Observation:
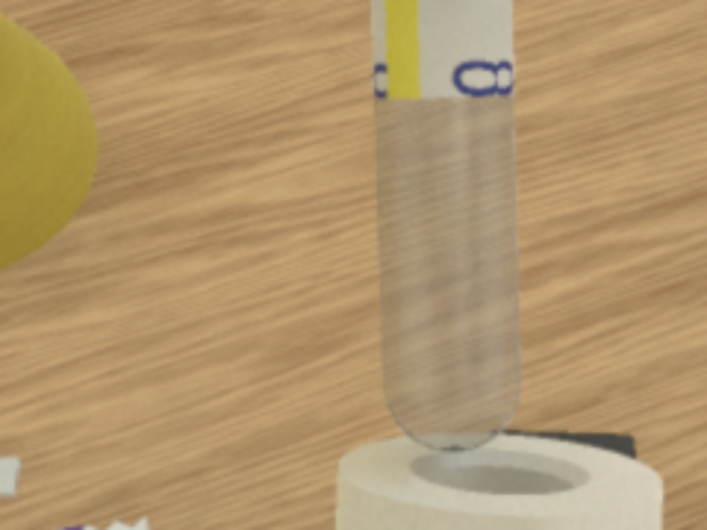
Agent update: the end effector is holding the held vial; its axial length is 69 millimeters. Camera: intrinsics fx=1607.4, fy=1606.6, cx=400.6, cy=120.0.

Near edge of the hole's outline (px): (499,490)
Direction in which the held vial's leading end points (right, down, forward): [0.03, 1.00, 0.02]
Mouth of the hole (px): (499,471)
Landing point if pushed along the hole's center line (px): (453,462)
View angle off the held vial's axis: 77°
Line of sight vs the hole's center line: 76°
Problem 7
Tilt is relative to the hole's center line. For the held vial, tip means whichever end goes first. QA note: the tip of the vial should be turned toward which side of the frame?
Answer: Left
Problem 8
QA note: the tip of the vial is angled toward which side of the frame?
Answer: Right
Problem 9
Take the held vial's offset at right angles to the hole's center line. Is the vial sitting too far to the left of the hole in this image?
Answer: Yes
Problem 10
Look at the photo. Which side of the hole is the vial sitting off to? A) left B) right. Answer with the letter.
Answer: A
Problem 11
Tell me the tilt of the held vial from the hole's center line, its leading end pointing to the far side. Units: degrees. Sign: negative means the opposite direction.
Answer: -1
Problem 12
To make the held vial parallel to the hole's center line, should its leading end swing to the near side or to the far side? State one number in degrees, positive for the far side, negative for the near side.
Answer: 1
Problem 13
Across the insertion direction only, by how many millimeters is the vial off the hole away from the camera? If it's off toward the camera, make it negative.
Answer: +2.1 mm
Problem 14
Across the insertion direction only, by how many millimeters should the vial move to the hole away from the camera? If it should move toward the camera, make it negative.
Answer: -2.1 mm
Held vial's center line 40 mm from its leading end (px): (442,40)
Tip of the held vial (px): (453,449)
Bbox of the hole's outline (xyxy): [423, 452, 575, 491]
